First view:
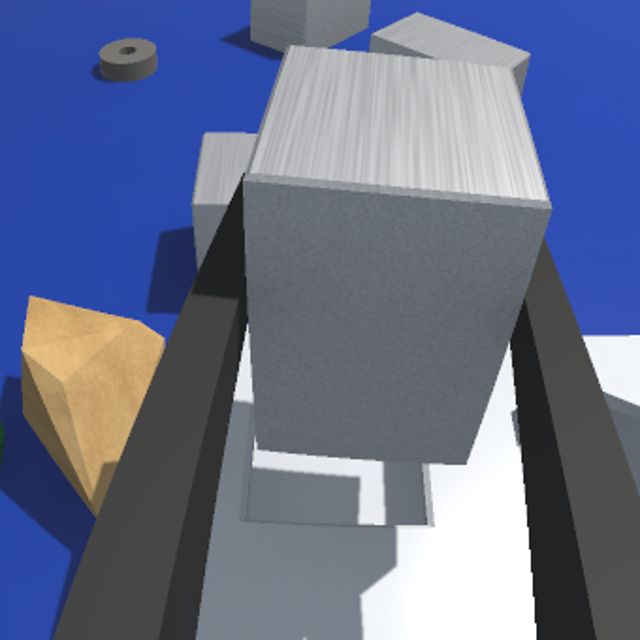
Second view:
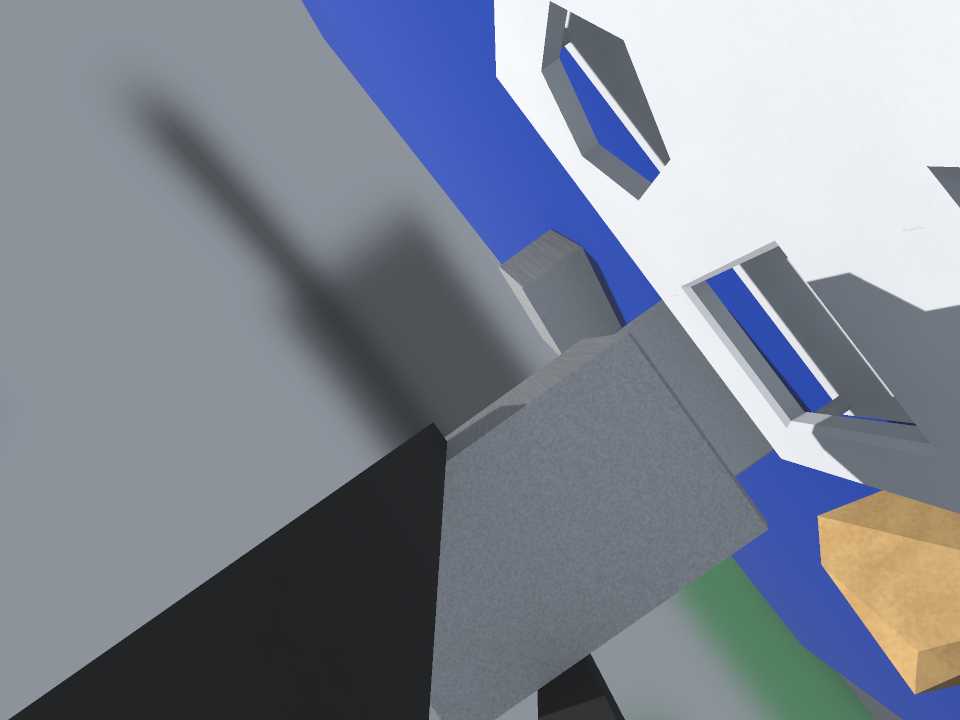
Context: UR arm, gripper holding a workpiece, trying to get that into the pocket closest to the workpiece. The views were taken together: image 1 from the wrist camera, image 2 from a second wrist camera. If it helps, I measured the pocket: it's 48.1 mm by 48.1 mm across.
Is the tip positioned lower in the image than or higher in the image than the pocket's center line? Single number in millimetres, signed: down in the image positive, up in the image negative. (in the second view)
-4.9
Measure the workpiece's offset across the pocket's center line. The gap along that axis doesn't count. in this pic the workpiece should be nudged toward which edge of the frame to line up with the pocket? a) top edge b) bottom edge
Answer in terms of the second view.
b
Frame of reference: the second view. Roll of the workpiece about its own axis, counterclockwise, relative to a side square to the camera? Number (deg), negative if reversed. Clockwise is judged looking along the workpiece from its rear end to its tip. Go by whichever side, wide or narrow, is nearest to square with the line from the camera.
-17
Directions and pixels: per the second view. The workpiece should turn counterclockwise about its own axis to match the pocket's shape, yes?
Yes
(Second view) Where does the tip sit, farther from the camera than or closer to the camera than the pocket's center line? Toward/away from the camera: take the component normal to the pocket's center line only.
Closer
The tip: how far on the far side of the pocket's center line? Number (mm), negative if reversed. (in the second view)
-2.3
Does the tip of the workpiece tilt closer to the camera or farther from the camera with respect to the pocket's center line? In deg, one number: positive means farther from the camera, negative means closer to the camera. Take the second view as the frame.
0
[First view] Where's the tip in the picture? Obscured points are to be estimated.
(365, 380)
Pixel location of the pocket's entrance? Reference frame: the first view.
(337, 446)
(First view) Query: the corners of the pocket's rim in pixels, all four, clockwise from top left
(259, 375), (416, 382), (428, 522), (245, 516)
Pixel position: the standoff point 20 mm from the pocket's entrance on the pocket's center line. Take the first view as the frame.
(341, 405)
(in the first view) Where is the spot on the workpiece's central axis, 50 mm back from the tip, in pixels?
(385, 225)
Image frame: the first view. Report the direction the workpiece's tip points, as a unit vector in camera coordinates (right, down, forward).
[-0.12, 0.80, 0.59]
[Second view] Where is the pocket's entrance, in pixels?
(782, 353)
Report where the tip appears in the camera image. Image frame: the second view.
(660, 413)
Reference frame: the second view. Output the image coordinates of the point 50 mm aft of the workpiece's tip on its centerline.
(492, 531)
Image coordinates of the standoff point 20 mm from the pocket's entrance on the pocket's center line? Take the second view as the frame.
(714, 401)
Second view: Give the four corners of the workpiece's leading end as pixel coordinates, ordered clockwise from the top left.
(586, 339), (632, 334), (766, 521), (678, 467)
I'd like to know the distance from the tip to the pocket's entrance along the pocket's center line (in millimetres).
32.6 mm
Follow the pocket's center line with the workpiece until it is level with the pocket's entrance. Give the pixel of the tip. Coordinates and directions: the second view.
(770, 335)
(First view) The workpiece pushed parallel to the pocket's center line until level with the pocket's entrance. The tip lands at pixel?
(356, 449)
